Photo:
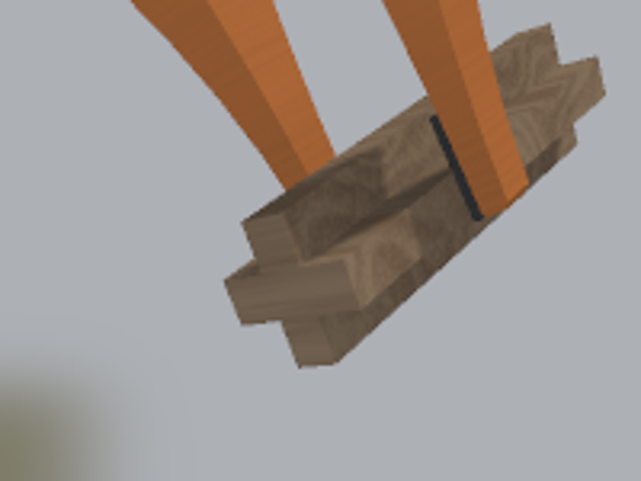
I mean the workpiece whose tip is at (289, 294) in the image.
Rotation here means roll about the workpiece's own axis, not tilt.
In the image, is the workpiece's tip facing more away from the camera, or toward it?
toward
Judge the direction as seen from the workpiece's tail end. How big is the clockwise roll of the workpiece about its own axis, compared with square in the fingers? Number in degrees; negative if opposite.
-9
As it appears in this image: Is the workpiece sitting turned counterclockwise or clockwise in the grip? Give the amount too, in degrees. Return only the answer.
9 deg clockwise
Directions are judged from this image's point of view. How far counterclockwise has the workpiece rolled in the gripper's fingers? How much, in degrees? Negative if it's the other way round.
-9
